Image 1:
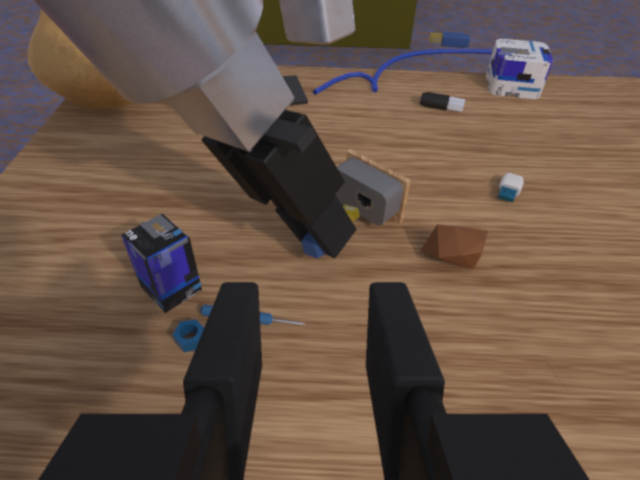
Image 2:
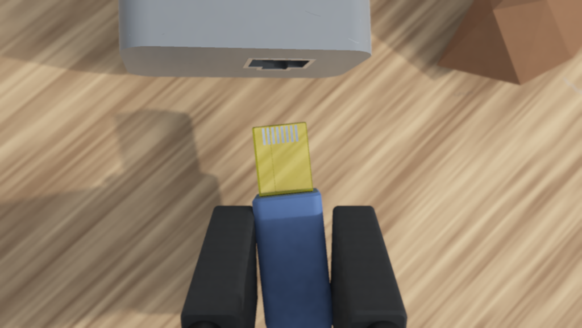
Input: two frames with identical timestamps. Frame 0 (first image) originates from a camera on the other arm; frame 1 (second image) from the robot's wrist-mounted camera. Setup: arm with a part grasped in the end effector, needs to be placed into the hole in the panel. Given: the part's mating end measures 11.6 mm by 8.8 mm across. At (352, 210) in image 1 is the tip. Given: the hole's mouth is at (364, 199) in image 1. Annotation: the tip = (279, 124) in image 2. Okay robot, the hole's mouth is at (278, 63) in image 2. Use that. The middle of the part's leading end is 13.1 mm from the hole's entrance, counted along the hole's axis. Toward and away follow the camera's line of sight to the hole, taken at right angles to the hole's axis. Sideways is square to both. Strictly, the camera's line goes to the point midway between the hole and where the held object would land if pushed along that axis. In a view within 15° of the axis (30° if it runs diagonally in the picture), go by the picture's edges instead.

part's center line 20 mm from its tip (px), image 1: (335, 226)
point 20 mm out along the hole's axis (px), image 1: (346, 213)
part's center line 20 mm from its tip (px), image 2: (288, 215)
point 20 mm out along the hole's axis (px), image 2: (281, 156)
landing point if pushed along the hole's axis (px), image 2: (277, 65)
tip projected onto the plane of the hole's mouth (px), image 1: (364, 201)

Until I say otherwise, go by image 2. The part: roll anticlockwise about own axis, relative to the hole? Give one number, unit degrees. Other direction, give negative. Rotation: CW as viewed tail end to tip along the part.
13

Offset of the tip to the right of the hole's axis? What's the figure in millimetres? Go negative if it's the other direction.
-0.2

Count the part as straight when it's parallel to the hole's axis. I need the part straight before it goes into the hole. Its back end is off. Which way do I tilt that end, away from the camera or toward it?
Toward the camera.

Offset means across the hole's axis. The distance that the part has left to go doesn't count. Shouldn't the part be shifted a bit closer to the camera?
Yes
